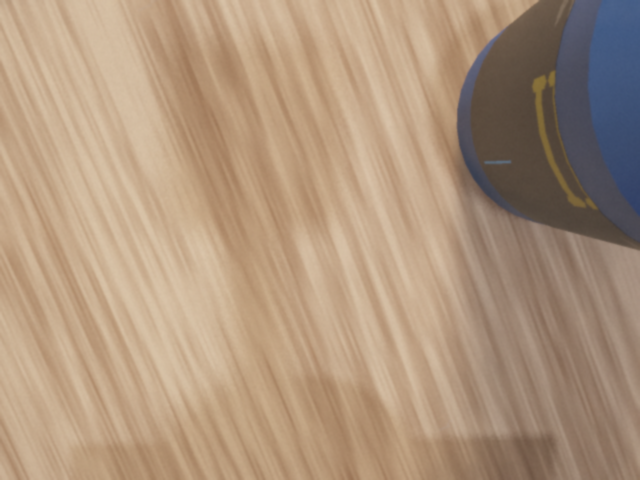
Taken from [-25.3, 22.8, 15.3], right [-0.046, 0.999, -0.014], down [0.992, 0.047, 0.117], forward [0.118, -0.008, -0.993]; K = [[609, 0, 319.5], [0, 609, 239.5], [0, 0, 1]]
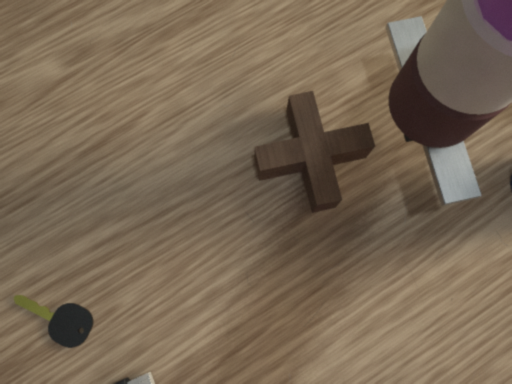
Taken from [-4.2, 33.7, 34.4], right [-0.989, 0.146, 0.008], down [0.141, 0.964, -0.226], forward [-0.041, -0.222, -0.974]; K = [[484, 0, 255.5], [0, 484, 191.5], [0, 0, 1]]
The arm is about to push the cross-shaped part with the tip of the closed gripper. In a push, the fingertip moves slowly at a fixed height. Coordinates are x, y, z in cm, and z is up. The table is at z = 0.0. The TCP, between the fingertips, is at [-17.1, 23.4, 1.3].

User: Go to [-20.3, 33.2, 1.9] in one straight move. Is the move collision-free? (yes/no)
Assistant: yes
